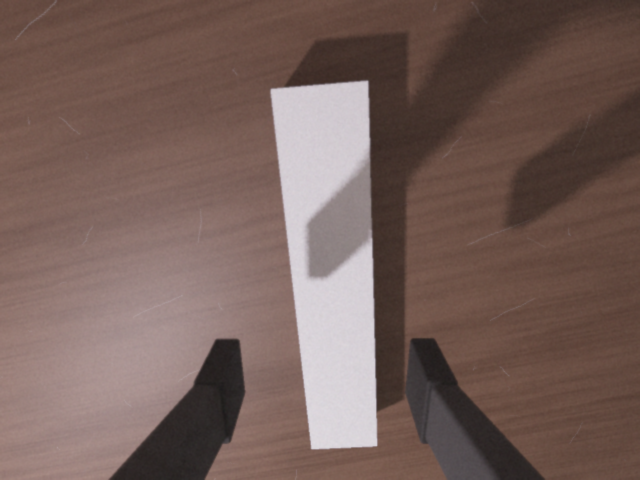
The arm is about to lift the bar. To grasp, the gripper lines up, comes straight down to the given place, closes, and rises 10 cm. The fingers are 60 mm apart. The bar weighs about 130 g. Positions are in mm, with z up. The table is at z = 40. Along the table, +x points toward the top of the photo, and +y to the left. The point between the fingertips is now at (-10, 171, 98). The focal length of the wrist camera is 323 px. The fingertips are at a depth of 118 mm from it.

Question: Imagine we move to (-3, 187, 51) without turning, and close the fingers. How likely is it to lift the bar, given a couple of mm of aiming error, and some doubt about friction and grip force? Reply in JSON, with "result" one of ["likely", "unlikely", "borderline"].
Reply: {"result": "unlikely"}

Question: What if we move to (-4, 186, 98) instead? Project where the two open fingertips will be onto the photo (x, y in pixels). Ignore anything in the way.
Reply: (199, 354) and (365, 353)

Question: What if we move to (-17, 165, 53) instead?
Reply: (276, 317) and (395, 316)

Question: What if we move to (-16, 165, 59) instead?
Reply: (274, 322) and (398, 321)

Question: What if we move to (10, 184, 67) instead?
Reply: (225, 281) and (363, 280)

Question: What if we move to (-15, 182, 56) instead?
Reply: (240, 316) and (362, 316)

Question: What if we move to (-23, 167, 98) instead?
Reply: (254, 396) and (412, 396)
